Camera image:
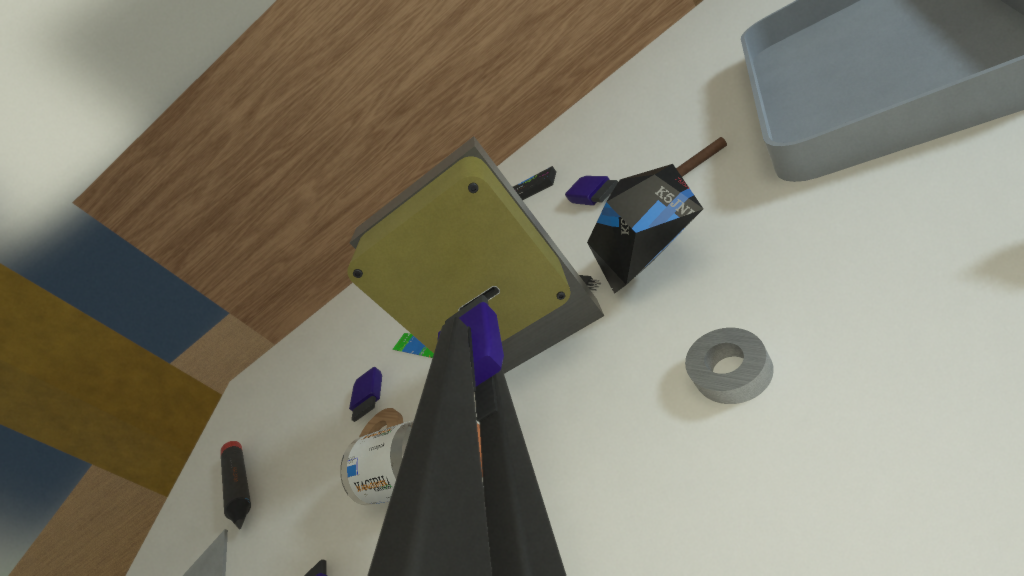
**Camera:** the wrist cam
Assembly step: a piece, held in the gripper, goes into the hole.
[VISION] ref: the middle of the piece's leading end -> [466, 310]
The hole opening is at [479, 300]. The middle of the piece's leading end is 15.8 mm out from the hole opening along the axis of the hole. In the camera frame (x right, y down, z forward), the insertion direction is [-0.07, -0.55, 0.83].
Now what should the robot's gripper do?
Tilt the piece's rear end 3.9° away from the camera, pivoting on its leading end. Move the piece 5.8 mm right and 6.2 mm away from the camera. Then guide it straight in.
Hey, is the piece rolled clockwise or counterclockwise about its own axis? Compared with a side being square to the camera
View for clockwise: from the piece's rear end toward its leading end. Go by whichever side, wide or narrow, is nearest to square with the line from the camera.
Counterclockwise
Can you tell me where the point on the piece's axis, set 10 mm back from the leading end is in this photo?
[467, 324]
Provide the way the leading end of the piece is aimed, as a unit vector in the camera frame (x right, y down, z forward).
[-0.11, -0.49, 0.86]
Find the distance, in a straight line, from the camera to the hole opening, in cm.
20.2 cm
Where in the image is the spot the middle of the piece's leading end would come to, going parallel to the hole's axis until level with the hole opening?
[466, 290]
